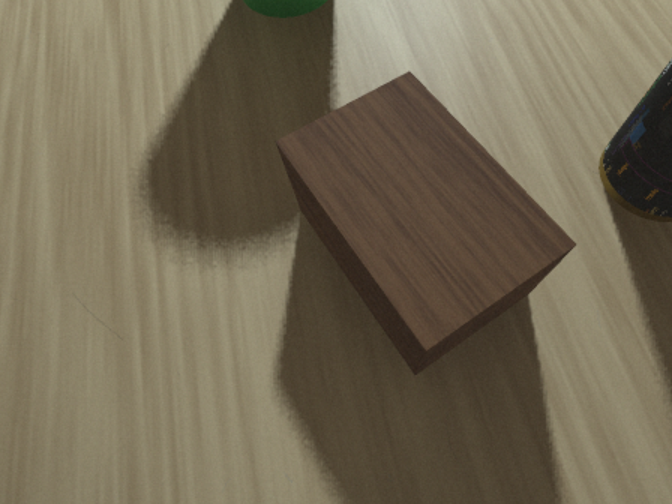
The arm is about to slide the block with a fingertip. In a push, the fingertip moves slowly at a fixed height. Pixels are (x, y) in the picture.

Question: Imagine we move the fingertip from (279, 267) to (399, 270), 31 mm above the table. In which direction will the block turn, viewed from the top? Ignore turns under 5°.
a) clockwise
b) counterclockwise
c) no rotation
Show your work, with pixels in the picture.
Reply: In the picture, it goes mostly right.
The center of mass is at (412, 224). Projected to the push's height, it's at (413, 219).
The push's line passes below the center of mass.
Pushing right, below the center of mass, turns it counterclockwise.
Answer: b
